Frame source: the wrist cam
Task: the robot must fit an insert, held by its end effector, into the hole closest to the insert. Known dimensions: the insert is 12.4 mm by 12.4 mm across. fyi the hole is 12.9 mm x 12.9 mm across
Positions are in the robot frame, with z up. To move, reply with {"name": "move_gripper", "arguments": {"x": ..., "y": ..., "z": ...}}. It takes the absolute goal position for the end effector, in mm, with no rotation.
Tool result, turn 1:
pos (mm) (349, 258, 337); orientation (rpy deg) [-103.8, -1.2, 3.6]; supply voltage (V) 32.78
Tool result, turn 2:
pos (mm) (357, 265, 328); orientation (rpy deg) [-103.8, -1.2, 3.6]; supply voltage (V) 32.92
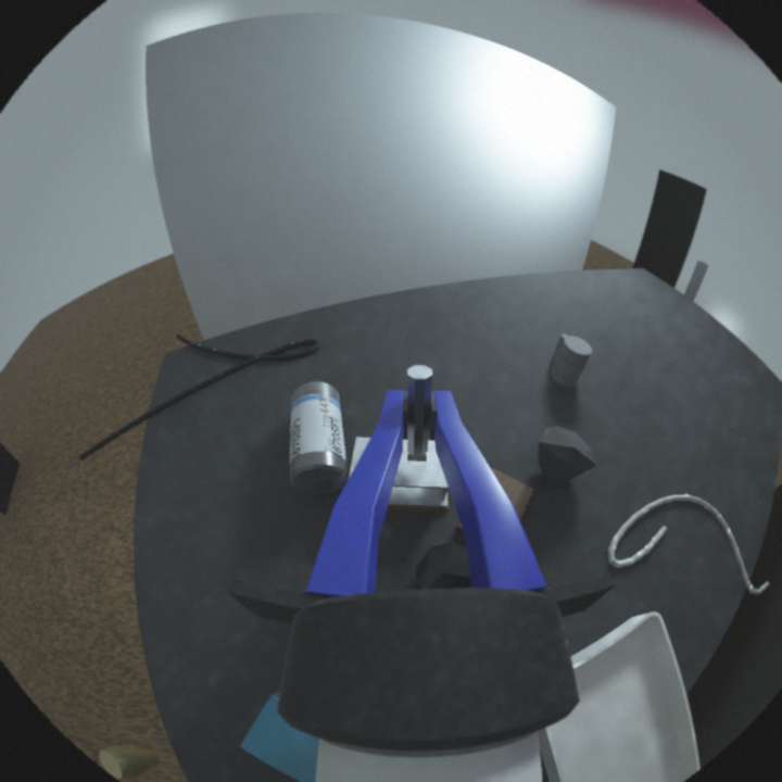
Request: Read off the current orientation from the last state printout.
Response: [-103.8, -1.2, 3.6]
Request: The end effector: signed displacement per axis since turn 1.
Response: (8, 7, -9)
